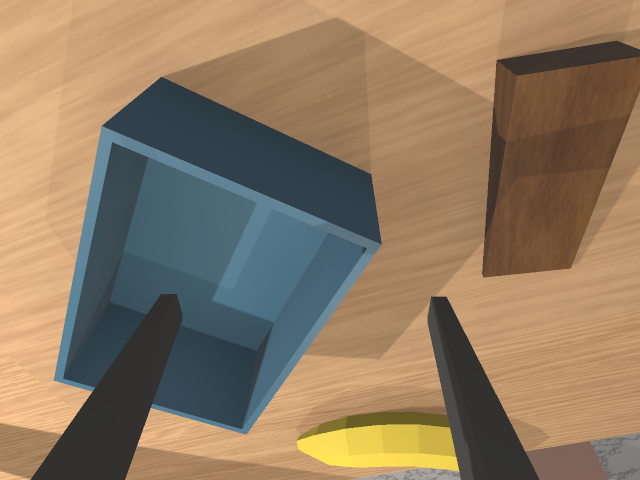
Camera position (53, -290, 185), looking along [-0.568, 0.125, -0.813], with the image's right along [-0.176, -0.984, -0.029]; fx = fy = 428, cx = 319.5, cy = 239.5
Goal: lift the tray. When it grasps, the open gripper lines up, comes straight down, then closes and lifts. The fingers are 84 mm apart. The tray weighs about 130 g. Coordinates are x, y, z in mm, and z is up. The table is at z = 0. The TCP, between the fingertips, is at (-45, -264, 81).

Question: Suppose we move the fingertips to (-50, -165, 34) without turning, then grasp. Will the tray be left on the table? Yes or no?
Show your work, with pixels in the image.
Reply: Open fingertips: (14, 262) and (193, 263)
Their height above the table: 34 mm
Way in: clear.
The fingers overlap it by 23 mm from their tips.
Width at the pads: 11 mm
Once gripped, the pads press on it head-on.
Weight: about 130 g
Center of mass: (212, 270), 50 mm horizontally from the middle of where it's gripped
The pads can hold that.
Answer: No

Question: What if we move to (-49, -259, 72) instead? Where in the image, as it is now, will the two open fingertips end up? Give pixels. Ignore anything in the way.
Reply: (180, 295) and (413, 298)

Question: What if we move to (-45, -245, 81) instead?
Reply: (129, 310) and (374, 312)

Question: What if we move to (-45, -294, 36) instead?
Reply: (281, 220) and (485, 221)

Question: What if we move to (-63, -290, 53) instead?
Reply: (277, 279) and (485, 281)

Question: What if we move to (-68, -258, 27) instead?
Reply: (220, 259) and (398, 260)

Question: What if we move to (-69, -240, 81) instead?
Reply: (144, 356) and (367, 359)

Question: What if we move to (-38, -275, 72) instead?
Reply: (210, 268) and (457, 269)

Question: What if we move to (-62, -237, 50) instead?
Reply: (156, 286) and (353, 288)
